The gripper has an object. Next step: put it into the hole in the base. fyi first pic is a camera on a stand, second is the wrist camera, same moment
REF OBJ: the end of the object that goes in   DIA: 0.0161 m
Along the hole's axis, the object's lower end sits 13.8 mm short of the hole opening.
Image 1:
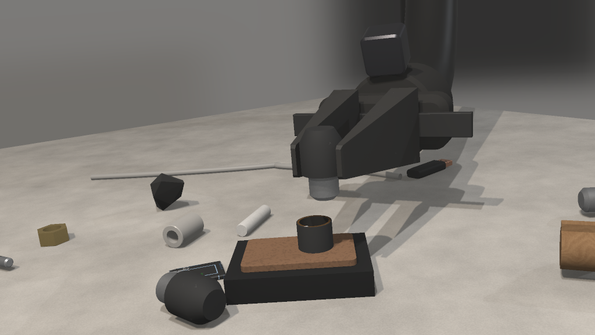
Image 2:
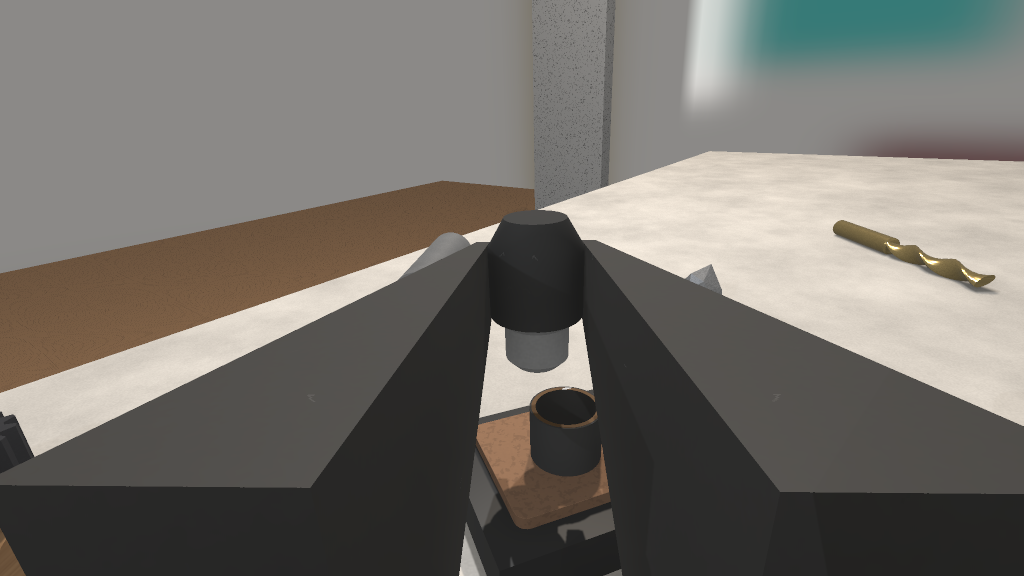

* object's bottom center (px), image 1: x=324, y=197
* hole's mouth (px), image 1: x=313, y=221
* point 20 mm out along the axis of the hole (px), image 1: x=311, y=186
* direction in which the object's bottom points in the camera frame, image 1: [0.08, 0.97, 0.24]
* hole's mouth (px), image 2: x=565, y=406
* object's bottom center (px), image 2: x=537, y=361
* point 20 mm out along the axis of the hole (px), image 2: x=566, y=339
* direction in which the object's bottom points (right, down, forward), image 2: [0.03, 0.93, 0.36]
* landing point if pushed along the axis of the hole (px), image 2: x=537, y=406
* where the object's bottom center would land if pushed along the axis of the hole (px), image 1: x=326, y=222
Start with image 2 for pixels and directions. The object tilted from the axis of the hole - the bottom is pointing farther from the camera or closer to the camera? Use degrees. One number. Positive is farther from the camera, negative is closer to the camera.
0
